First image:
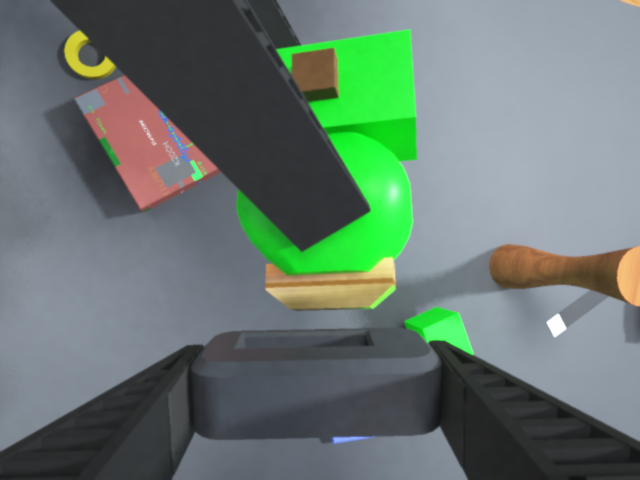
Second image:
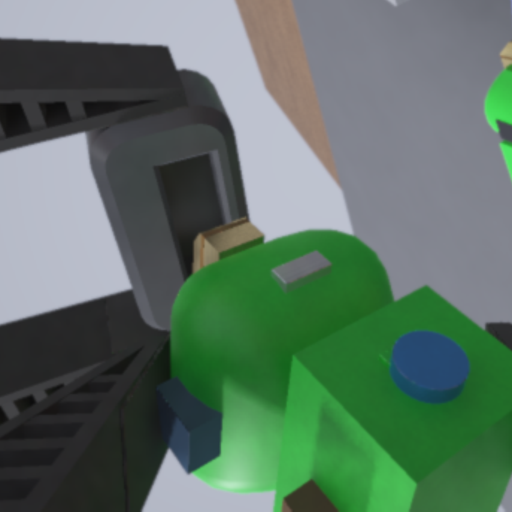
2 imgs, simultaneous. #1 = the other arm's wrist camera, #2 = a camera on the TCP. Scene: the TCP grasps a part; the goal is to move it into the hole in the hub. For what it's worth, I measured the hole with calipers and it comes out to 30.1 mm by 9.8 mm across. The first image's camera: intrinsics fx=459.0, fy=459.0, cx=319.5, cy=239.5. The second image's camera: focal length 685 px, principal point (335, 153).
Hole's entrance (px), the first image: (304, 338)
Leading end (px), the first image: (331, 308)
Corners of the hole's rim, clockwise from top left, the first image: (244, 333), (365, 331), (369, 344), (238, 347)
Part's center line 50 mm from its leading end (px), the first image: (328, 113)
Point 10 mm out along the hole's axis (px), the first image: (303, 298)
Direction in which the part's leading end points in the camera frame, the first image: [0.01, 0.98, -0.22]
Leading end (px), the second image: (206, 275)
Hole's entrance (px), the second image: (200, 222)
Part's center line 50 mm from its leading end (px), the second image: (389, 470)
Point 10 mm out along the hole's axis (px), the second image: (212, 257)
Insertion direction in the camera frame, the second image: [-0.35, -0.56, 0.75]
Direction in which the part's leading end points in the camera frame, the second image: [-0.64, -0.45, 0.62]
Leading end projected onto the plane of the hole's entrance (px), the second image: (198, 249)
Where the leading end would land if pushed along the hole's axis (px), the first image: (332, 340)
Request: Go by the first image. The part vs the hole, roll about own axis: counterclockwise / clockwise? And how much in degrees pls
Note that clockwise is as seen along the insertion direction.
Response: Clockwise, 13°
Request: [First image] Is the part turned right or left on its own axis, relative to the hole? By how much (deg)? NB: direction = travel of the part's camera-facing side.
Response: Left, 13°
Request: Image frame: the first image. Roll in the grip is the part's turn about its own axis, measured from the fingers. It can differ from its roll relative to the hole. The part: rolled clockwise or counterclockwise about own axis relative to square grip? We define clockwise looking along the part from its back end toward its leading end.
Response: Clockwise
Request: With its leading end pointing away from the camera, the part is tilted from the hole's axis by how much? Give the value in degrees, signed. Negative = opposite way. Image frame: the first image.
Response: -19
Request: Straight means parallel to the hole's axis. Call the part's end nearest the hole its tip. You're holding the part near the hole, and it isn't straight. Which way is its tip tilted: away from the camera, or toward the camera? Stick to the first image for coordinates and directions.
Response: toward
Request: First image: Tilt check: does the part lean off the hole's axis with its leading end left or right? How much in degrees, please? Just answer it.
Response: 0°
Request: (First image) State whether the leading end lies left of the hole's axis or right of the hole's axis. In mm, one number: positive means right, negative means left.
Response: +6.6
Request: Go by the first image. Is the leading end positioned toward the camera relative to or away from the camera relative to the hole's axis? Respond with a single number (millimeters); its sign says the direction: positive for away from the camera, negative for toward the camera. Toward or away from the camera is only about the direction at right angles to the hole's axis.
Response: -1.5
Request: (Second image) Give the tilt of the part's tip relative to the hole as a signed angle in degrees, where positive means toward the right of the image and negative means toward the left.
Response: -19°
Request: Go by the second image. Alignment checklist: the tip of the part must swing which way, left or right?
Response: right
